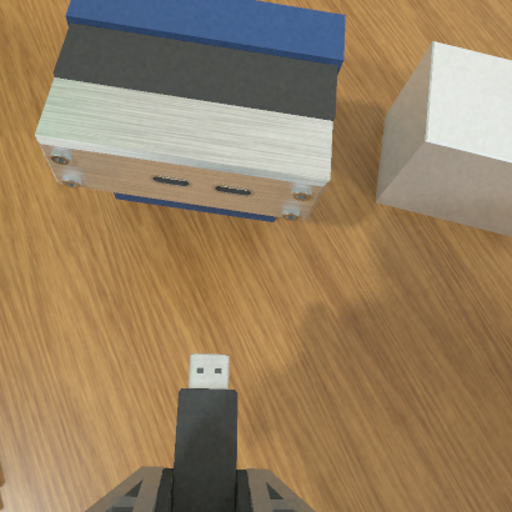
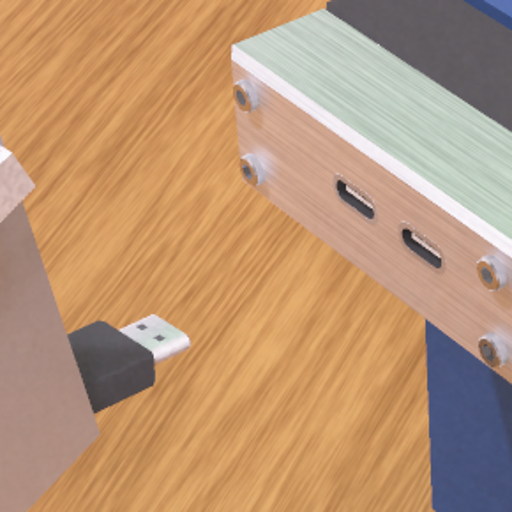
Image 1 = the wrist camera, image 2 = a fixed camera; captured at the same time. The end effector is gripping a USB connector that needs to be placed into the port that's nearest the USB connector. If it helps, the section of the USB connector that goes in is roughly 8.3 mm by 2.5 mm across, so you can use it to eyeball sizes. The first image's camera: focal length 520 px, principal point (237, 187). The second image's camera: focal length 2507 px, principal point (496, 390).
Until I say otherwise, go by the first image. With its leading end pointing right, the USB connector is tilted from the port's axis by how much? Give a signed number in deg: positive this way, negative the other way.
-5.6
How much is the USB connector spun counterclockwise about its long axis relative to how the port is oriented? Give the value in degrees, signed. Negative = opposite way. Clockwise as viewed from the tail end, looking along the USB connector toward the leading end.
2.5
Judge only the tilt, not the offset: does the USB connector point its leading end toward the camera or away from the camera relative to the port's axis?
away
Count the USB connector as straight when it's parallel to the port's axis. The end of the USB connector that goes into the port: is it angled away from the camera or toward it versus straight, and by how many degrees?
Away from the camera, 4.2°
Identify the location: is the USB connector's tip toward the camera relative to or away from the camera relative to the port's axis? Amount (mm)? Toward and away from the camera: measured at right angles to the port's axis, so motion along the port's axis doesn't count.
toward, 5.0 mm
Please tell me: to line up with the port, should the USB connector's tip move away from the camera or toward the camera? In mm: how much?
away, 5.0 mm
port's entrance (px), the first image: (233, 190)
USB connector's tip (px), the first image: (209, 355)
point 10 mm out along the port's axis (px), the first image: (228, 227)
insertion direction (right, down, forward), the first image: [0.12, -0.89, 0.44]
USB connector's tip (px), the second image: (171, 331)
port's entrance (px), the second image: (421, 248)
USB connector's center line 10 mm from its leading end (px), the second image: (109, 360)
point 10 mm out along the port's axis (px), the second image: (364, 275)
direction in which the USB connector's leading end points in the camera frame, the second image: [0.71, -0.38, 0.59]
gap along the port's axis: 40.6 mm
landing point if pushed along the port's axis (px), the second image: (419, 217)
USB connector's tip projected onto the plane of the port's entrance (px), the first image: (233, 181)
